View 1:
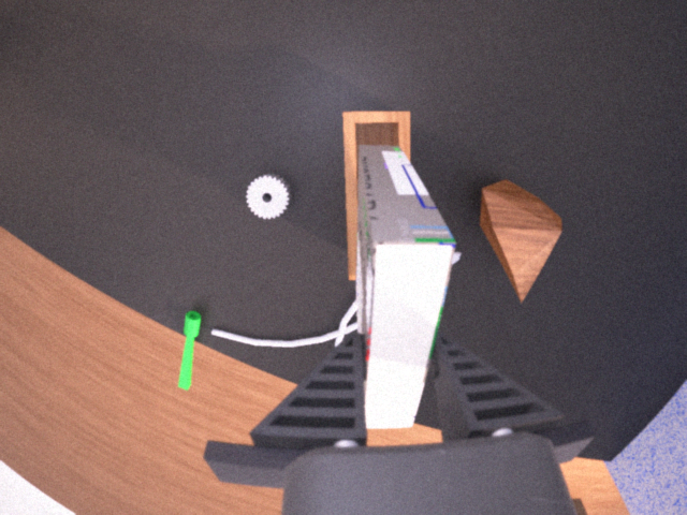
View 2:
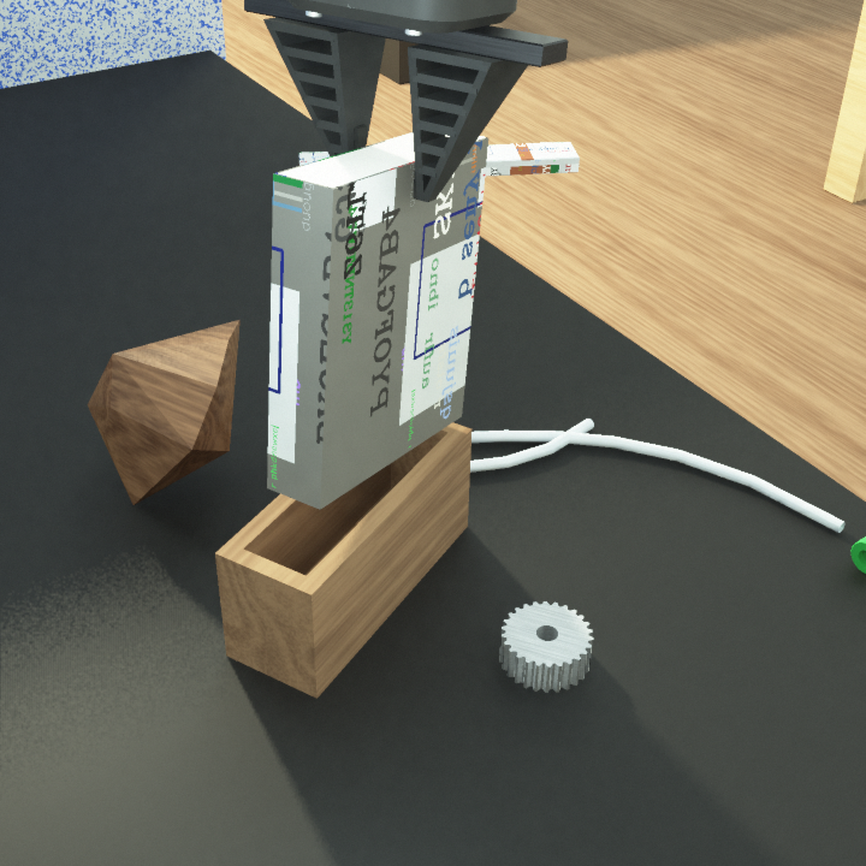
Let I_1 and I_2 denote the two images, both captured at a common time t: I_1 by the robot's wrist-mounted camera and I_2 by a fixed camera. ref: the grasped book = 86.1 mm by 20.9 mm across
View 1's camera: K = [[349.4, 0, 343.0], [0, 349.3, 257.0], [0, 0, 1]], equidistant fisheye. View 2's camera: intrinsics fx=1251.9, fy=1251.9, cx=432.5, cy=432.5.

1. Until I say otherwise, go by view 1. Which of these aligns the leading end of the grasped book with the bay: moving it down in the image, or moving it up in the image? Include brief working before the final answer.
Leading end at [376, 220], bay at [378, 200]
Gap along the axis ≈ 10.5 mm
Pushed straight in, it lands at [375, 215]
Its miss has a component of 15.7 px down in the image
Scale that way ≈ 1.65 px/mm
Offset = 15.7 / 1.65 = 9.5 mm
Final answer: Up
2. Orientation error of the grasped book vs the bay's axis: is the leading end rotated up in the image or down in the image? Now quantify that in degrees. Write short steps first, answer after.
Leading end at [376, 220]
50 mm back along its center line: [384, 270]
If it were straight, that would be at [381, 253]
The difference has a component of 17.5 px down in the image
At about 2.14 px/mm, that's 17.5 / 2.14 = 8.2 mm
Its rear end leans asin(8.2 / 50) = 9° that way, so its leading end points up in the image
Final answer: Up, 9°
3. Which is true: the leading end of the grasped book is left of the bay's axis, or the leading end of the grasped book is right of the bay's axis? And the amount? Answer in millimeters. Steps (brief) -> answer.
Leading end at [376, 220], bay at [378, 200]
Gap along the axis ≈ 10.5 mm
Pushed straight in, it lands at [375, 215]
Its miss has a component of 2.5 px left
Scale that way ≈ 1.71 px/mm
Offset = 2.5 / 1.71 = 1.5 mm
Final answer: Left, 1.5 mm
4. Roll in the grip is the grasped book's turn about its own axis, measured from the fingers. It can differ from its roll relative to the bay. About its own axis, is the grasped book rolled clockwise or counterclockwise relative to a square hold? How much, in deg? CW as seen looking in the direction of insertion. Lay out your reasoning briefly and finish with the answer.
Across its leading end, its midline runs from [357, 220] to [394, 220]
Square in the fingers, that would run from [357, 220] to [394, 220]
So it's rolled about 0°
Final answer: 0°
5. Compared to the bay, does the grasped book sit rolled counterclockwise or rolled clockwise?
Clockwise
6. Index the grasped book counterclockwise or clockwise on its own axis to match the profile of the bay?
Counterclockwise
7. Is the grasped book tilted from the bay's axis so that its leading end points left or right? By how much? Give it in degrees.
Left, 2°
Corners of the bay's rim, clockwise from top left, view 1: [354, 122], [398, 122], [397, 270], [358, 270]
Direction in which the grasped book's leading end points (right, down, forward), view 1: [0.00, -0.53, 0.85]
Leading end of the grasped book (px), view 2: [371, 450]
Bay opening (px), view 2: [352, 487]
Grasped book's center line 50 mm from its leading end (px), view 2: [379, 313]
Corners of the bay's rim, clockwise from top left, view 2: [243, 548], [390, 412], [448, 432], [306, 575]
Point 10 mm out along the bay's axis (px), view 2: [351, 463]
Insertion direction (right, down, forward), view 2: [-0.02, 0.81, 0.59]
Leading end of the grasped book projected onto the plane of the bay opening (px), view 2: [371, 474]
